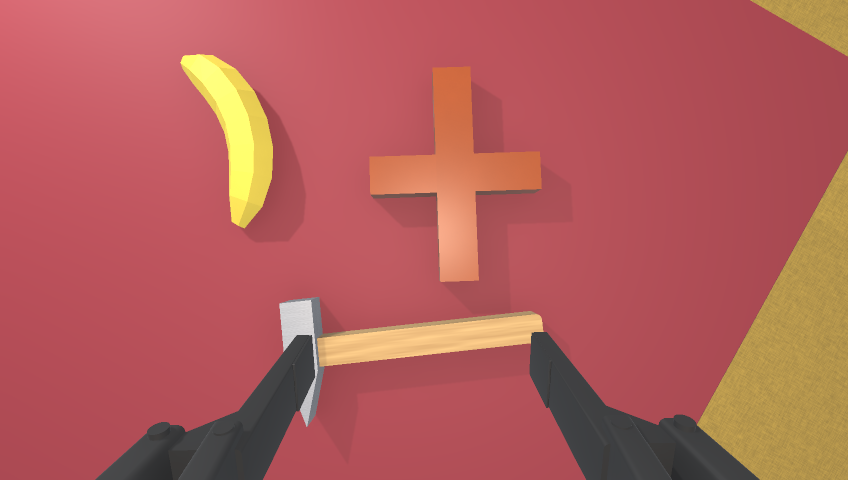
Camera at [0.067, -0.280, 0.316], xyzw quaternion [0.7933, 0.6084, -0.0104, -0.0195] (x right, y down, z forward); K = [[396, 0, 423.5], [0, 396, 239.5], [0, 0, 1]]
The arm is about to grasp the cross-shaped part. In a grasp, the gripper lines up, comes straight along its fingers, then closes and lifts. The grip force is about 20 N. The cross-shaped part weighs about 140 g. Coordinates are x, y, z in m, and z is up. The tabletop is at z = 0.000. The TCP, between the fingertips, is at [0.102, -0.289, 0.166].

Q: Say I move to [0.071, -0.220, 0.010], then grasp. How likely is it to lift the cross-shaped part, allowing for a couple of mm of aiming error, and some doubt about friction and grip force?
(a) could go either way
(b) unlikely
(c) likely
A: b
